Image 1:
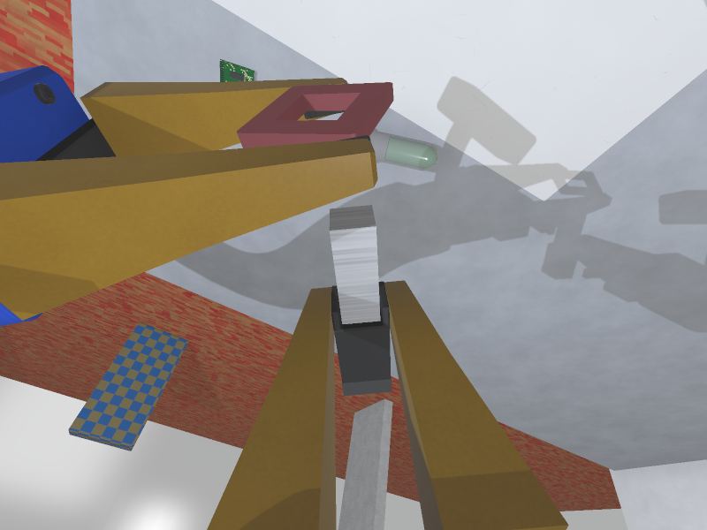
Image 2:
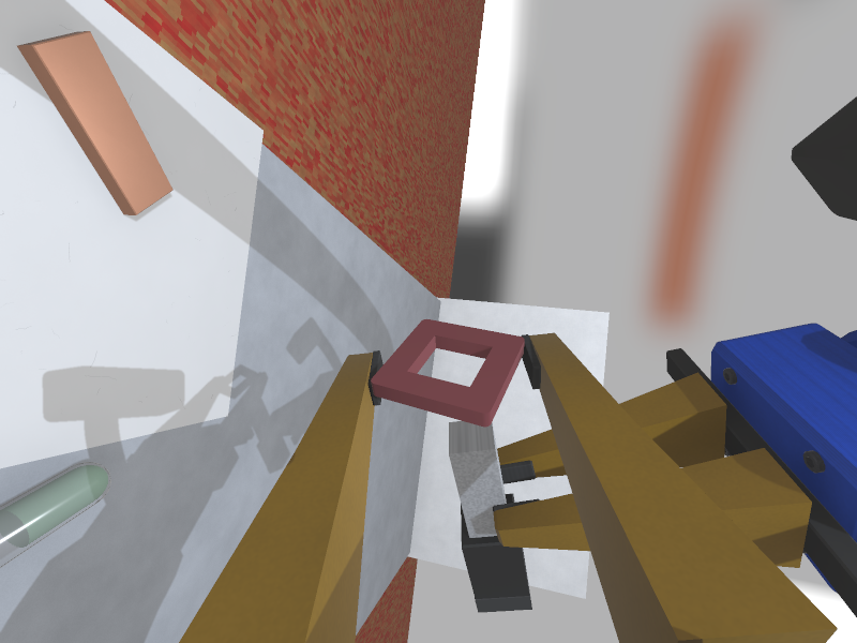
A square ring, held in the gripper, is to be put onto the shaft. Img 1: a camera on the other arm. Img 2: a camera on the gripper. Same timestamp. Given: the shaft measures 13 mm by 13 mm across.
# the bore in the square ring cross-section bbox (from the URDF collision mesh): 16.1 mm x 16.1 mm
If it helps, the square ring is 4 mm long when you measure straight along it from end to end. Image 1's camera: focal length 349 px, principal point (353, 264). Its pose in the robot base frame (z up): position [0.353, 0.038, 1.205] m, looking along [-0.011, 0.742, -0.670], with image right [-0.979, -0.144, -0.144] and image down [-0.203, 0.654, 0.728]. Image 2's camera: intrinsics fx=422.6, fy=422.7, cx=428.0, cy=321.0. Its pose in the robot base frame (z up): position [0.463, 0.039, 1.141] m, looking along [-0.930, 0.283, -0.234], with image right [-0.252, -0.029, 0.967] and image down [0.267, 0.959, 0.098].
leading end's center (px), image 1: (322, 123)
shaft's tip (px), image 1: (351, 217)
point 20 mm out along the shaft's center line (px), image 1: (345, 148)
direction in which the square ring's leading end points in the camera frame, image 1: [0.14, 0.71, 0.69]
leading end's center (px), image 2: (451, 372)
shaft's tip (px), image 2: (470, 434)
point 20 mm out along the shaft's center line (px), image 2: (459, 379)
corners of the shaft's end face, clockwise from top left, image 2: (448, 422), (491, 417), (495, 448), (448, 454)
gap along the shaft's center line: 26.3 mm
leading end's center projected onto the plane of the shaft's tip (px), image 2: (468, 448)
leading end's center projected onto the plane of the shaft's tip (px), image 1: (333, 217)
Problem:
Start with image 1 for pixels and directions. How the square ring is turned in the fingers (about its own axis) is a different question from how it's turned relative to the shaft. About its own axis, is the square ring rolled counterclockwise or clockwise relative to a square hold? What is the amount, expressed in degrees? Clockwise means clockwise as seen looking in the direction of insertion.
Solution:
clockwise, 27°
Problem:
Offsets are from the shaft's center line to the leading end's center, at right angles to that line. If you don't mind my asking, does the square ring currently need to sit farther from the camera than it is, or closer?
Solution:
closer
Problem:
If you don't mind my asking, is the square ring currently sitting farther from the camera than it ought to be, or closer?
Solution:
farther
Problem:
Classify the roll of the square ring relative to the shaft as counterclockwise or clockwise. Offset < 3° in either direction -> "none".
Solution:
clockwise
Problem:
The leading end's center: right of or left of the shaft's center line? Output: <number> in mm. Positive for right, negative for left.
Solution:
-5.2
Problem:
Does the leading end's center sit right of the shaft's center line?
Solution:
no
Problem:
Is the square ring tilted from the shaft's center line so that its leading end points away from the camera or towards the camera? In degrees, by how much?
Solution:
away, 7°
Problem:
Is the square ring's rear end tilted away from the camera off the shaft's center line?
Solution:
no
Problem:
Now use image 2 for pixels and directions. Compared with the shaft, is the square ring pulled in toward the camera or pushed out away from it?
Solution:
Pulled in
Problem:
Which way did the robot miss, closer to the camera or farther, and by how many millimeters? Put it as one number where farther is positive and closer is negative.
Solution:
-5.1 mm
